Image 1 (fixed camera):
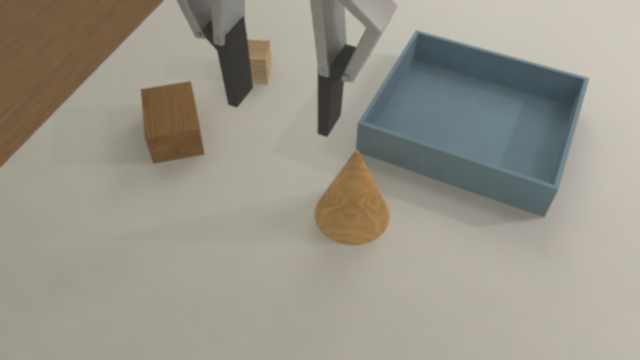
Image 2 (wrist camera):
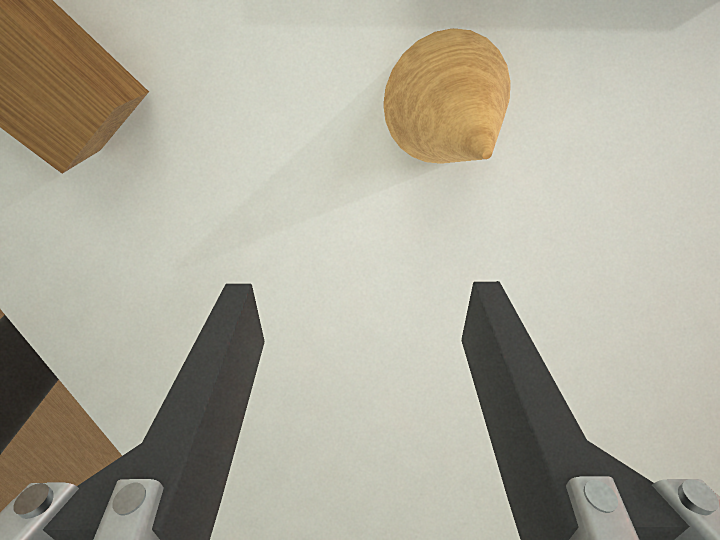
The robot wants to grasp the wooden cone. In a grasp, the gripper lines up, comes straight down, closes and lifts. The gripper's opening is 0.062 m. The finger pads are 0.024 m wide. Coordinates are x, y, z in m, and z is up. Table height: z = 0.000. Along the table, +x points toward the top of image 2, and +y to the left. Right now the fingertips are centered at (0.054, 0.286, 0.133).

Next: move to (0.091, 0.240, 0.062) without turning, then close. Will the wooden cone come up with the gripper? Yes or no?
Yes
